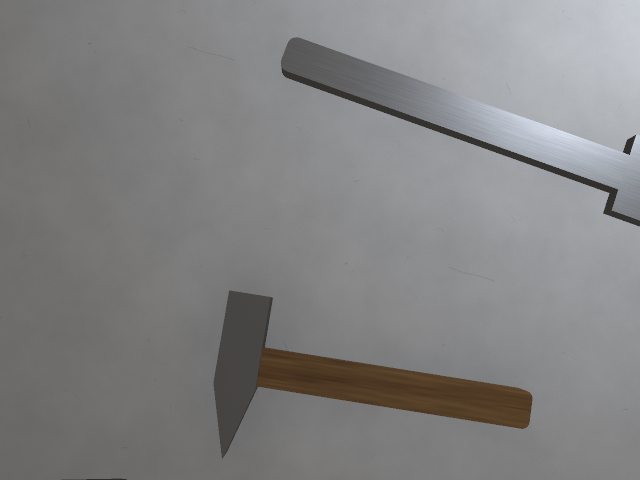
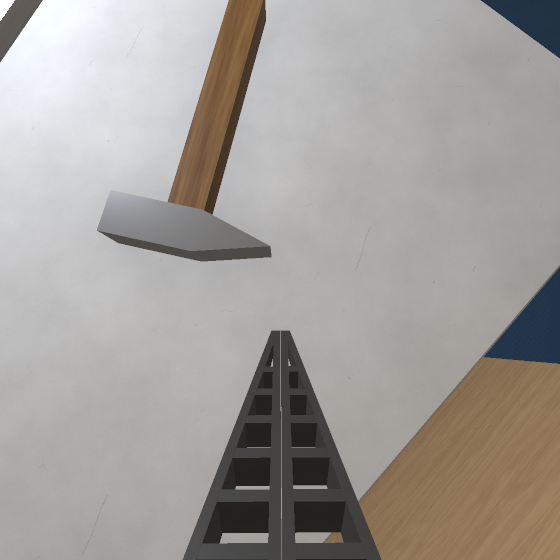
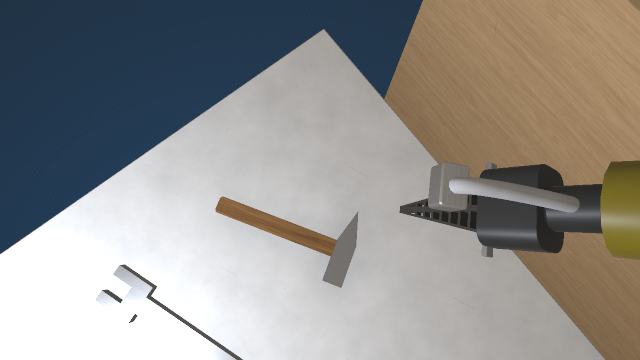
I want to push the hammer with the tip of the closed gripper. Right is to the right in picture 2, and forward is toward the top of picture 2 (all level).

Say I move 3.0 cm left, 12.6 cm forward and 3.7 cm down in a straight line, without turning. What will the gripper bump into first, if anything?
Nothing
